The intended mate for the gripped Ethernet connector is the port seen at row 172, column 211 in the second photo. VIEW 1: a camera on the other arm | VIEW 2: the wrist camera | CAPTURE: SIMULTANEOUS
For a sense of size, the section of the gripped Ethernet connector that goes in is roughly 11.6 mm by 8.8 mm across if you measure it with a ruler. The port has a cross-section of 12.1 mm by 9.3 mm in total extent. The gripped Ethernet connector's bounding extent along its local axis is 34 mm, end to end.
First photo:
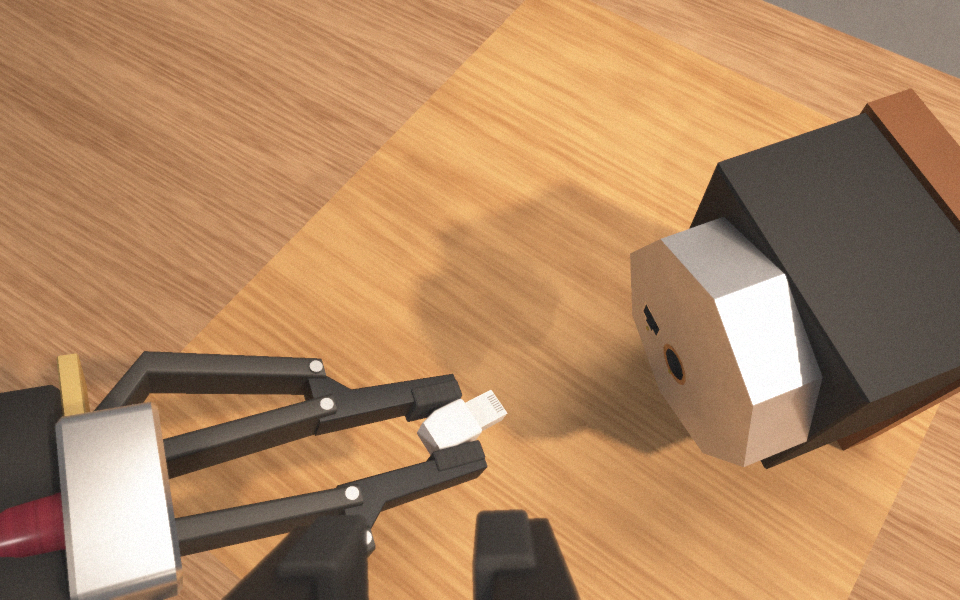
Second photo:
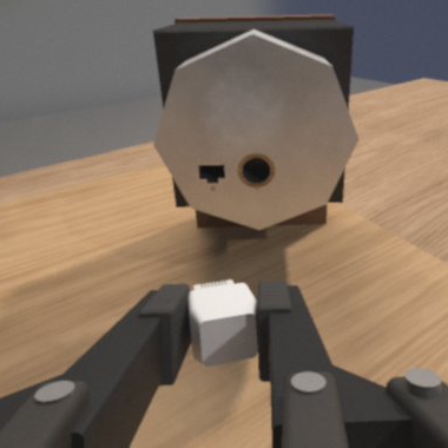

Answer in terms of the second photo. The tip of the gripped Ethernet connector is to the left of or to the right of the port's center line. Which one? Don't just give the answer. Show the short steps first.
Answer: Tip at (213, 293), port at (211, 172)
Gap along the axis ≈ 71.0 mm
Pushed straight in, it lands at (230, 188)
Its miss has a component of 21.6 px to the right
Scale that way ≈ 2.15 px/mm
Offset = 21.6 / 2.15 = 10.0 mm
Answer: right

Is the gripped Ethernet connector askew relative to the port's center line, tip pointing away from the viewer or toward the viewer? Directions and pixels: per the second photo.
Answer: away

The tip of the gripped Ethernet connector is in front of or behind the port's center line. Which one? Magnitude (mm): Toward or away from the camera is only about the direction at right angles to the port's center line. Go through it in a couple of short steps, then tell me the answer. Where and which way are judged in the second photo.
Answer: The second photo: tip at (213, 293), port at (211, 172)
The first photo: tip at (496, 404), port at (651, 320)
Let g be the gap along the axis, d the offset away from the second photo's camera, and s the offset to the right in the second photo
s ≈ 10.0 mm
In the second photo it looks 35.4 mm out along the axis: 0.42 g + 0.9 d - 0.06 s = 35.4
In the first photo it looks 69.0 mm out along the axis: 0.95 g + 0.32 d - 0.02 s = 69.0
Solving: g = 70.4 mm, d = 7.1 mm
Answer: 7.1 mm behind

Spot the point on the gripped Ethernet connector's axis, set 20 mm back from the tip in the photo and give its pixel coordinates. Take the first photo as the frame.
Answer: (457, 425)

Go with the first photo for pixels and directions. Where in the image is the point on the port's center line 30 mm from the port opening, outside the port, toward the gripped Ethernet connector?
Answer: (584, 344)

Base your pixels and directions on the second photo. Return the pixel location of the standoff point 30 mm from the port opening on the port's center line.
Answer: (203, 203)

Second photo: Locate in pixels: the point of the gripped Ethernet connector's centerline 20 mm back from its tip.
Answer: (221, 317)

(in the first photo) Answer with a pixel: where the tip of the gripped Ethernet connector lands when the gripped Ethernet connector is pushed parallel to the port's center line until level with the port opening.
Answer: (656, 345)

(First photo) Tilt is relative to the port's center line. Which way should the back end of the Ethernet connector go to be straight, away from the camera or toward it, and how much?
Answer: Away from the camera, 26 degrees.

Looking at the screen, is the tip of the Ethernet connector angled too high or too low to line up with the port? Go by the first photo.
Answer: Too high
